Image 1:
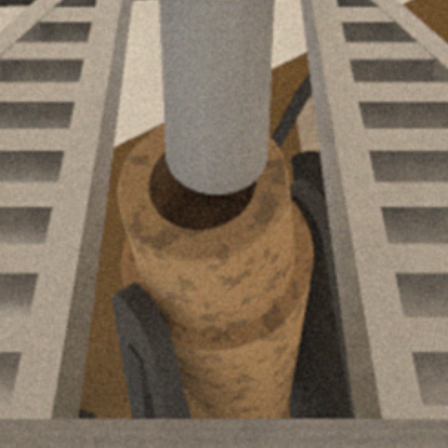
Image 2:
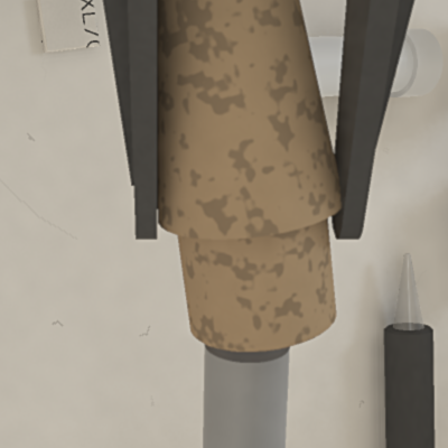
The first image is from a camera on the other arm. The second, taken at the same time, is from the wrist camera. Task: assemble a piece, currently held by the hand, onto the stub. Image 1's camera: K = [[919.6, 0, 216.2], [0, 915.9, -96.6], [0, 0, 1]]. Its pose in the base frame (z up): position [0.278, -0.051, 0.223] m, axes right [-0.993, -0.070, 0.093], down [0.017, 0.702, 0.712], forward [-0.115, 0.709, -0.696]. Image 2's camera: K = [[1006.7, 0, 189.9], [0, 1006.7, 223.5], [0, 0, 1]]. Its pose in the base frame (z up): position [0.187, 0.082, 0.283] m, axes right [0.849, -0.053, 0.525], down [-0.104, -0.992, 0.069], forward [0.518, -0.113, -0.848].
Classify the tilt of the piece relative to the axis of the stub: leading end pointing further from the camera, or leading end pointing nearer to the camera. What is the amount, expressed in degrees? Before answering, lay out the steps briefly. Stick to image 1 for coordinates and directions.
Leading end at (202, 180)
50 mm back along its center line: (238, 367)
If it were straight, that would be at (205, 397)
The difference has a component of 28.7 px further from the camera
At about 6.48 px/mm, that's 28.7 / 6.48 = 4.4 mm
Its back end leans asin(4.4 / 50) = 5° that way, so its leading end points nearer to the camera
Final answer: 5 degrees nearer

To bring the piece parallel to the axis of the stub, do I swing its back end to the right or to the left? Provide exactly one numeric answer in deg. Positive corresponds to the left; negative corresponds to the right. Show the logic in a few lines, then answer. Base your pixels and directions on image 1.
Leading end at (202, 180)
50 mm back along its center line: (238, 367)
If it were straight, that would be at (205, 397)
The difference has a component of 33.9 px to the right
At about 6.54 px/mm, that's 33.9 / 6.54 = 5.2 mm
Its back end leans asin(5.2 / 50) = 6° that way, so its leading end points to the left
Final answer: 6

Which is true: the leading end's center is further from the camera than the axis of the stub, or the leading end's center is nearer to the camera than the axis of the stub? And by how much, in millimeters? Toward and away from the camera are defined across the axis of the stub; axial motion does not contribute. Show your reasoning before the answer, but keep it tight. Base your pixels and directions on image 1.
Image 1: leading end at (202, 180), stub at (216, 152)
Image 2: leading end at (262, 320), stub at (247, 344)
Let g be the gap along the axis, d the offset away from image 1's camera, and s the offset to the right in image 1
s ≈ -1.7 mm
In image 1 it looks 3.3 mm out along the axis: 0.65 g - 0.76 d - 0.01 s = 3.3
In image 2 it looks 3.4 mm out along the axis: 0.91 g + 0.31 d - 0.27 s = 3.4
Solving: g = 3.6 mm, d = -1.2 mm
Final answer: 1.2 mm nearer

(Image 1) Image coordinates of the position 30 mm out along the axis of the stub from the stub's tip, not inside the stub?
(216, 298)

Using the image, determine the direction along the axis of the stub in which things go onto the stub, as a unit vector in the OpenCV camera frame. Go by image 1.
[0.00, -0.83, -0.56]

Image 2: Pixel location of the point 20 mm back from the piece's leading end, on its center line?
(247, 184)

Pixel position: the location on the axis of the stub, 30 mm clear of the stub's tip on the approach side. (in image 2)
(253, 137)

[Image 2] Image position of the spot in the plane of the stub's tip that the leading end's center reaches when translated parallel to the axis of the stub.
(262, 344)

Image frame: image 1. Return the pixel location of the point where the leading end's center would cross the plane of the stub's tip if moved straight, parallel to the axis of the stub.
(202, 160)

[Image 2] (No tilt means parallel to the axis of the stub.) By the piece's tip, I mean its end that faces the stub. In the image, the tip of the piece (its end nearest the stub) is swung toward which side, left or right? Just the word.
right
